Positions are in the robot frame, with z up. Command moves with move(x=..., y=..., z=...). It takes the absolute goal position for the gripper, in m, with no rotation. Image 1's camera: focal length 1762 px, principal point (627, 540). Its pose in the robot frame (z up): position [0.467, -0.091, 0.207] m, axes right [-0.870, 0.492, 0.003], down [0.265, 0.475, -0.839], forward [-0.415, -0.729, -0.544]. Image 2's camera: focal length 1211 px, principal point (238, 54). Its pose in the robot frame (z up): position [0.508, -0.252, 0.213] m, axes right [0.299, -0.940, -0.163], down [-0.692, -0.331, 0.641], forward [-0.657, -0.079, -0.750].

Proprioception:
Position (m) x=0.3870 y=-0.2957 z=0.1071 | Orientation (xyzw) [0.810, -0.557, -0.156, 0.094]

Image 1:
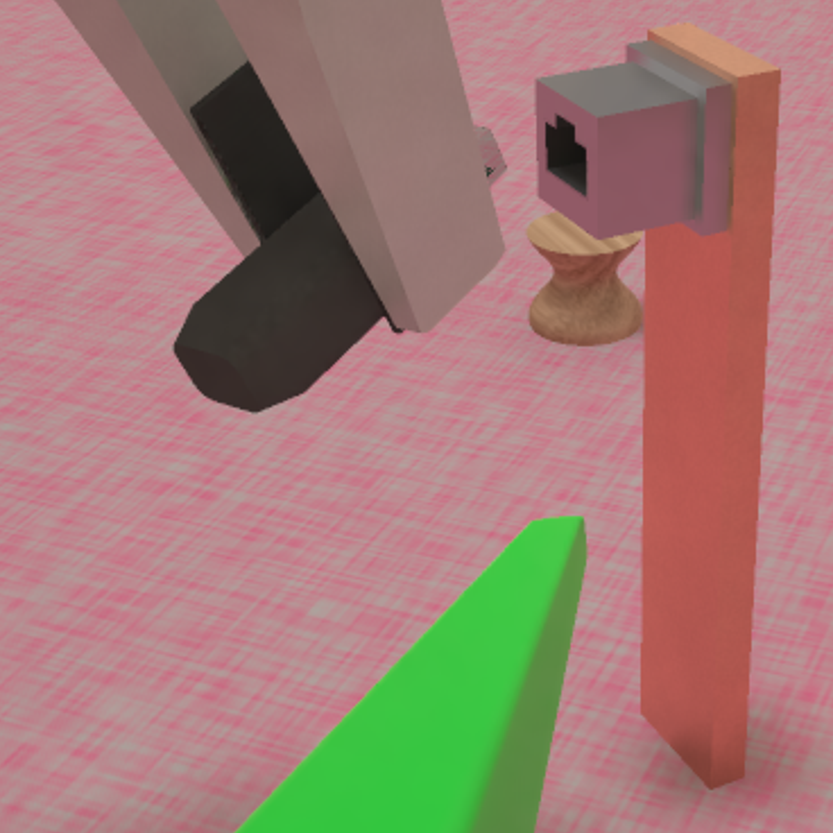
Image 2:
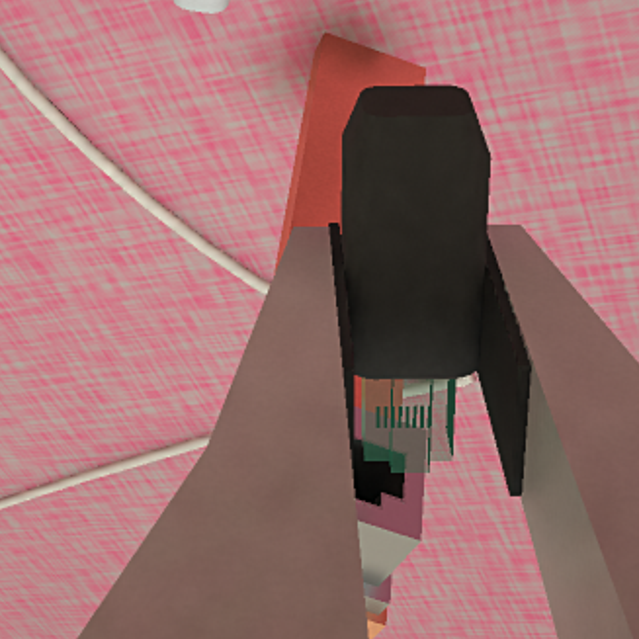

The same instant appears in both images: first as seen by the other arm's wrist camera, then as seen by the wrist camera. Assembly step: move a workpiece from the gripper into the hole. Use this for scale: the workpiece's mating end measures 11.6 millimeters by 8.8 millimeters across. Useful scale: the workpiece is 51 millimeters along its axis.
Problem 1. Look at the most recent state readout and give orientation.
[0.810, -0.557, -0.156, 0.094]
